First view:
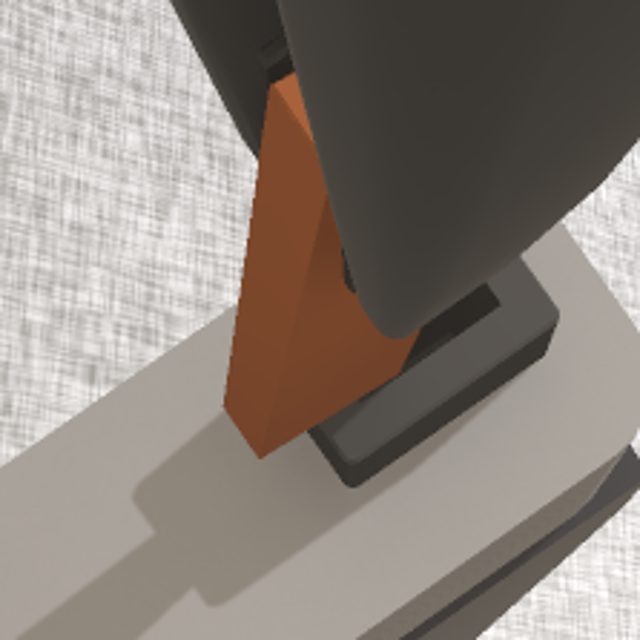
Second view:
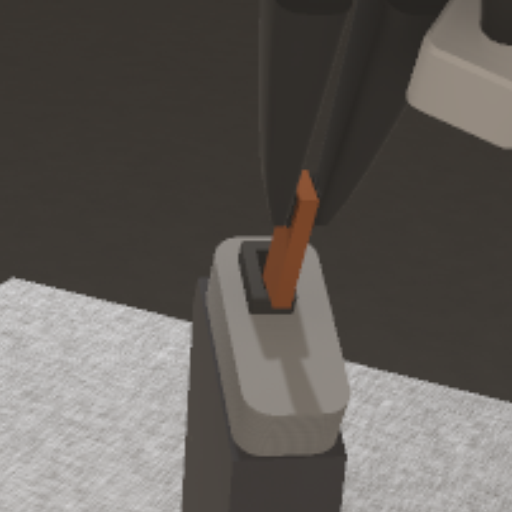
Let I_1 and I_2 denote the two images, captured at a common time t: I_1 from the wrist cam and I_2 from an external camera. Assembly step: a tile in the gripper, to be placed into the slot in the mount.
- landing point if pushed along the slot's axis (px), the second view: [275, 296]
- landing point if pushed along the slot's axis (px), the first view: [313, 398]
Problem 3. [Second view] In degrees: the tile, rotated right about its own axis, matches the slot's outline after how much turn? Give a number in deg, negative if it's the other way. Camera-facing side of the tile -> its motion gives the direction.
0
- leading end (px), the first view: [312, 390]
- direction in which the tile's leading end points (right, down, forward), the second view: [-0.17, 0.70, 0.69]
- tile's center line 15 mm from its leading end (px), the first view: [336, 317]
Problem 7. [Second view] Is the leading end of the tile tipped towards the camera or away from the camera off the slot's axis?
towards
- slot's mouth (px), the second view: [269, 269]
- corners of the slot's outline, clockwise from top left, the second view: [255, 250], [274, 249], [282, 288], [264, 288]
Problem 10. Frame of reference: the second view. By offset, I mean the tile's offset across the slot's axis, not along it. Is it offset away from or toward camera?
Toward
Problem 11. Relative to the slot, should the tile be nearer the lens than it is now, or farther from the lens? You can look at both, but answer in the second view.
Farther
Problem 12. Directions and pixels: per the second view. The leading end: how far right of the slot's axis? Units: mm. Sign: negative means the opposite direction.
4.5
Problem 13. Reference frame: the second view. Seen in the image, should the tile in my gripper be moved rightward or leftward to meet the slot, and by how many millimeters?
Leftward, 4.5 mm
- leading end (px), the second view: [276, 292]
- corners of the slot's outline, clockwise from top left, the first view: [322, 351], [464, 252], [501, 304], [360, 404]
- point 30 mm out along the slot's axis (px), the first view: [431, 149]
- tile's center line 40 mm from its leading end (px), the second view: [300, 198]
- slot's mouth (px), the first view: [412, 328]
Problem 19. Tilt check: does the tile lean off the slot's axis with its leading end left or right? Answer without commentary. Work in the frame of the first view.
left
